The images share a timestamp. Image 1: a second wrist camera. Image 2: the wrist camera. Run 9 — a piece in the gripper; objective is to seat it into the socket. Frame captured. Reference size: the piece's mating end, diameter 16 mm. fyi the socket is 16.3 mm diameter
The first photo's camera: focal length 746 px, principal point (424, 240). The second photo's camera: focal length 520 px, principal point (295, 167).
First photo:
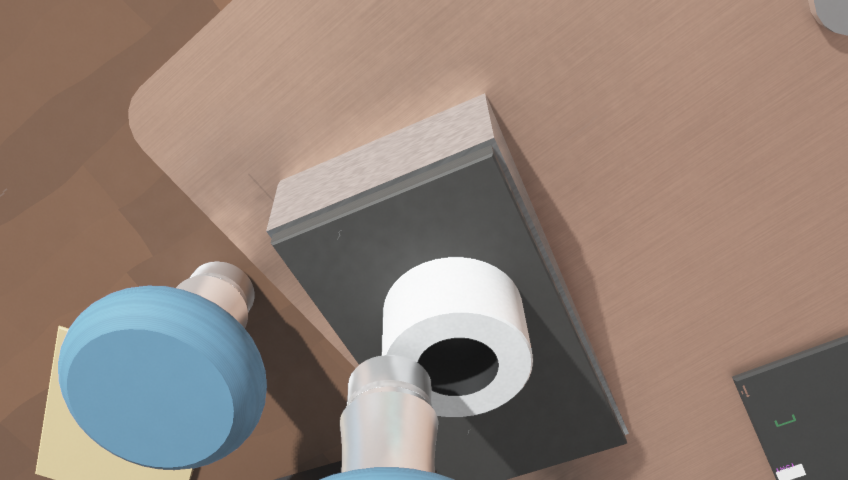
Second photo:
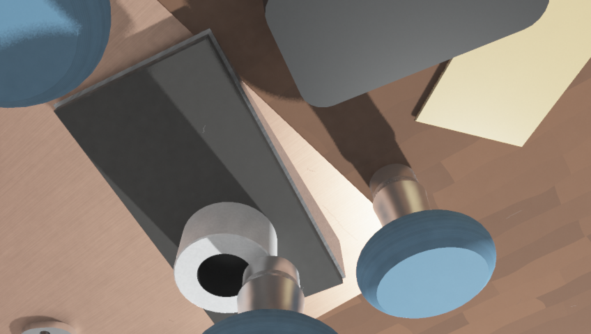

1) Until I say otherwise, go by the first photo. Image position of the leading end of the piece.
(390, 382)

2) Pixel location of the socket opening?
(457, 367)

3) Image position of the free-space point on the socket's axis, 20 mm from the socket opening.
(464, 450)

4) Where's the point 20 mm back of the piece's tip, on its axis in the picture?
(388, 469)

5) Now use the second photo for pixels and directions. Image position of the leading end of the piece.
(271, 277)

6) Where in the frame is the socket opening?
(225, 276)

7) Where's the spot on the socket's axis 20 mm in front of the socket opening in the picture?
(218, 328)

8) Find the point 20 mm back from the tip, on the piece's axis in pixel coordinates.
(270, 329)

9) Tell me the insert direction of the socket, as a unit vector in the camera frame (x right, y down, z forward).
[-0.03, -0.49, 0.87]

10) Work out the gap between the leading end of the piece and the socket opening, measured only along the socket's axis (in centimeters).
0.23 cm

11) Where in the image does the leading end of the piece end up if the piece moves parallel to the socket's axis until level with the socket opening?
(271, 271)

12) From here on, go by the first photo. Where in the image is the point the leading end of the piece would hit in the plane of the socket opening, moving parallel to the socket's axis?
(390, 373)

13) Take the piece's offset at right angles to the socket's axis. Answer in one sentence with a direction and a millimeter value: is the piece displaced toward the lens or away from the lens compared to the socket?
It is displaced 0.9 mm away from the lens.

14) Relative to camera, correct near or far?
Near

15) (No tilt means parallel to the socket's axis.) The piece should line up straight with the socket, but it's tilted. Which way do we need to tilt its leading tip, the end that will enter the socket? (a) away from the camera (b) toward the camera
a
